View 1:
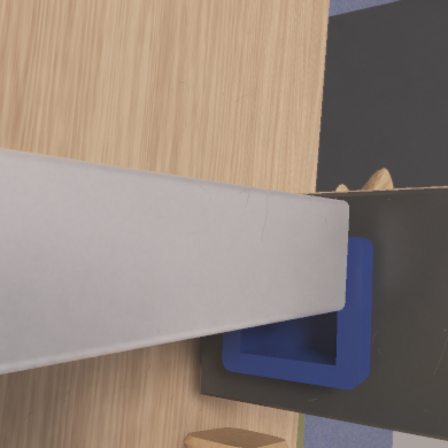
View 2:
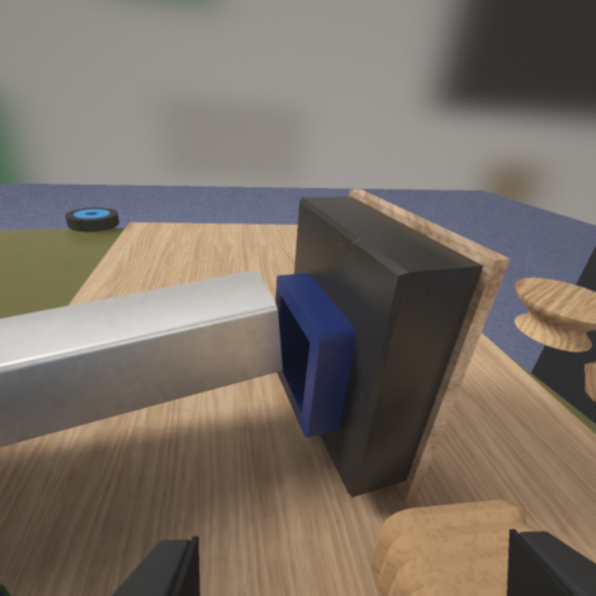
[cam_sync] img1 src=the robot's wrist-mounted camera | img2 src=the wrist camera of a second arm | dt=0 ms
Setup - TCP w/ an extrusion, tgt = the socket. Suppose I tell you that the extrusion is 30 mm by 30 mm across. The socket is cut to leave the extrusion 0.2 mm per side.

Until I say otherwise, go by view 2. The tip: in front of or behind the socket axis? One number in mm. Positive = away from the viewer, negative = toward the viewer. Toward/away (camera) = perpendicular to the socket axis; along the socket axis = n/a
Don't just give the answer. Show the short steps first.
View 2: tip at (269, 318), socket at (290, 352)
View 1: tip at (296, 254), socket at (286, 308)
Let g be the gap along the axis, d the offset away from view 2's camera, and s the offset downward in view 2
s ≈ -13.2 mm
In view 2 it looks 6.4 mm out along the axis: 0.96 g + 0.29 d + 0.02 s = 6.4
In view 1 it looks -14.5 mm across the axis (down is positive): -0.94 d + 0.33 s = -14.5
Solving: g = 3.7 mm, d = 10.8 mm
So: +10.8

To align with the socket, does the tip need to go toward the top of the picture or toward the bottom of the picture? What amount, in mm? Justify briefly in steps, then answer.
Tip at (269, 318), socket at (290, 352)
Gap along the axis ≈ 3.7 mm
Pushed straight in, it lands at (278, 317)
Its miss has a component of 35.6 px toward the top of the picture
Scale that way ≈ 2.7 px/mm
Offset = 35.6 / 2.7 = 13.2 mm
So: Down, 13.2 mm

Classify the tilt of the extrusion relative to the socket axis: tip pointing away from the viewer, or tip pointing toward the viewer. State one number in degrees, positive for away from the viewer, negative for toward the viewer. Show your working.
If it were straight, the extrusion would be seen about 76° from end-on
It's seen about 80° from end-on
Its tail end leans 80 - 76 = 4° away from the viewer, so its tip points toward the viewer
So: -4

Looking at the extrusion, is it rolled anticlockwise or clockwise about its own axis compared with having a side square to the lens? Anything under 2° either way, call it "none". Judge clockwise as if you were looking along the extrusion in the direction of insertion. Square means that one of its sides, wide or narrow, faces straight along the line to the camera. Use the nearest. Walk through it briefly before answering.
Across its tip, its midline runs from (265, 285) to (272, 348)
Square to the camera, that would run from (260, 281) to (277, 357)
So it's rolled about 36° clockwise
So: Clockwise
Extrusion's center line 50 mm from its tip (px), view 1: (185, 255)
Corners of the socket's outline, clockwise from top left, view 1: (241, 257), (338, 259), (336, 365), (240, 353)
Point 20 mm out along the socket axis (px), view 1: (258, 316)
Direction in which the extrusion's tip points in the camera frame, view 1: [0.67, -0.03, 0.74]
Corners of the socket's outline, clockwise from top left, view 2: (280, 294), (310, 342), (301, 414), (276, 359)
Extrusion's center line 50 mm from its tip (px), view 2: (131, 350)
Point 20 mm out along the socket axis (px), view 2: (234, 360)
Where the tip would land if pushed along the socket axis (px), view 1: (301, 253)

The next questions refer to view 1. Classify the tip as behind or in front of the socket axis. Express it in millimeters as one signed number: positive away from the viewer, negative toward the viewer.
-7.2

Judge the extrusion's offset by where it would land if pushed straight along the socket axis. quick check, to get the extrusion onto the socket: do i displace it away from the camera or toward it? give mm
away from the camera, 7.2 mm

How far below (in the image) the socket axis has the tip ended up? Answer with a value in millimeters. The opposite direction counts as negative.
-15.5

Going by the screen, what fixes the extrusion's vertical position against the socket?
Bring it lower
